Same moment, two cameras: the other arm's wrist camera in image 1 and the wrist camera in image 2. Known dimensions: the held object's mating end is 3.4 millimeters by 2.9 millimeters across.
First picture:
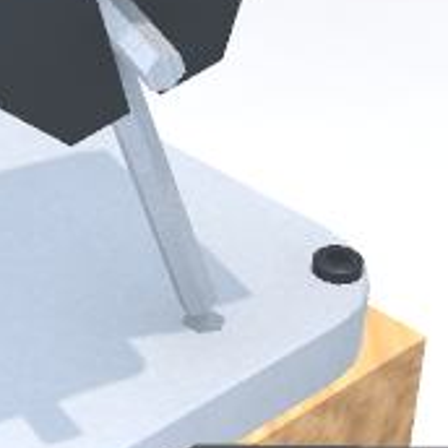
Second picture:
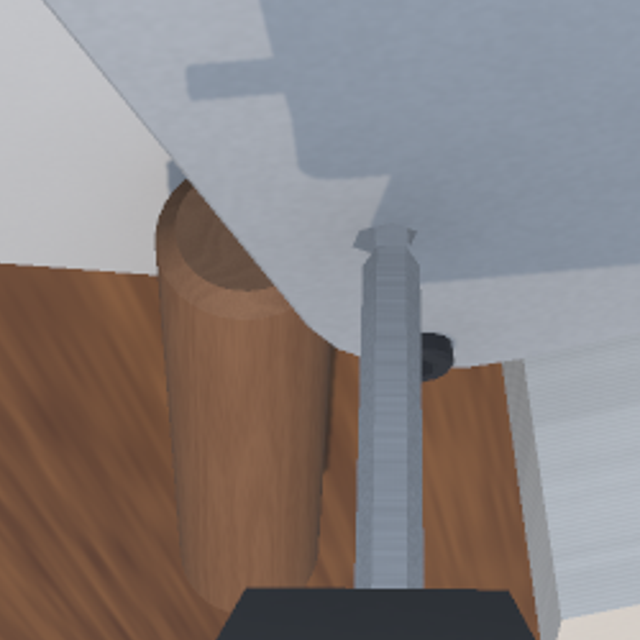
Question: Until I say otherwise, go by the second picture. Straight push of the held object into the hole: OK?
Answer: Not yet. Swing the held object's tail end 4 degrees right and 23 degrees away from the camera, pivoting on its tip. Turn it 19 degrees counterclockwise, as seen from its tail end. Then slide it straight in.
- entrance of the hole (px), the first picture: (203, 320)
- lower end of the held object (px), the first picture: (199, 303)
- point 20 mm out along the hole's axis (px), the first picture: (219, 124)
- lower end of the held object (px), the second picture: (391, 263)
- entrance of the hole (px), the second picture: (384, 239)
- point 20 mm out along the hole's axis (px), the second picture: (420, 566)
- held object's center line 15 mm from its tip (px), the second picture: (390, 446)
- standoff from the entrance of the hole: 2 mm
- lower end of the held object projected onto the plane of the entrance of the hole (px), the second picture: (388, 235)
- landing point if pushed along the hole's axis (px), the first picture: (198, 320)
